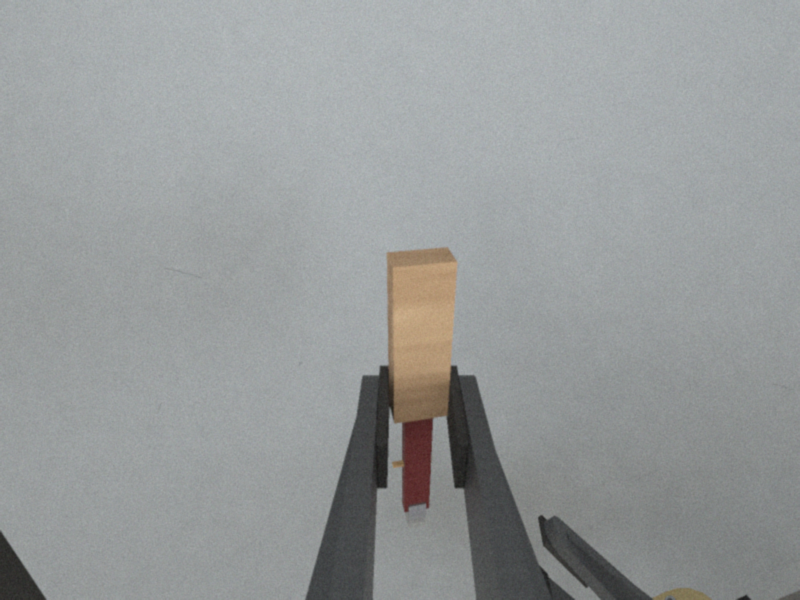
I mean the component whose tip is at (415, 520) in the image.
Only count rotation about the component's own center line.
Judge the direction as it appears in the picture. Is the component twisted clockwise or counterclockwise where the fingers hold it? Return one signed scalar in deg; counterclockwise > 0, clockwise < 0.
11.4
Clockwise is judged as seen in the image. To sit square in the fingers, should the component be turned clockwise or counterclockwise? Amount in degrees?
11.4° clockwise
